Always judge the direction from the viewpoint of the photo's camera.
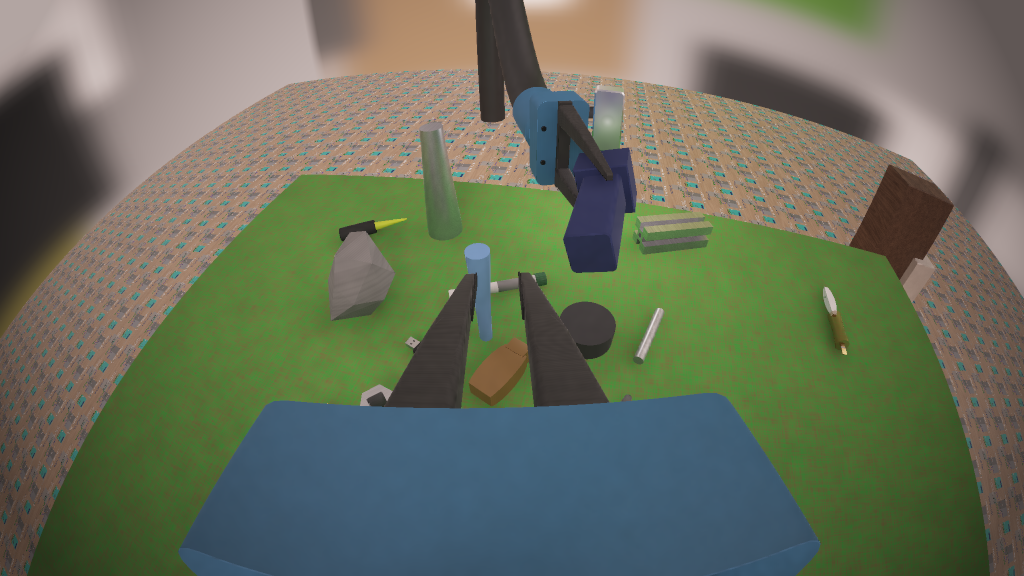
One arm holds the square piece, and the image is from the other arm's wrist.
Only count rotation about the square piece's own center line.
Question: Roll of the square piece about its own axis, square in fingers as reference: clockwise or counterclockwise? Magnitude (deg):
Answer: counterclockwise, 17 deg
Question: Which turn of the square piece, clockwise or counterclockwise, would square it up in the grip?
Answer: clockwise
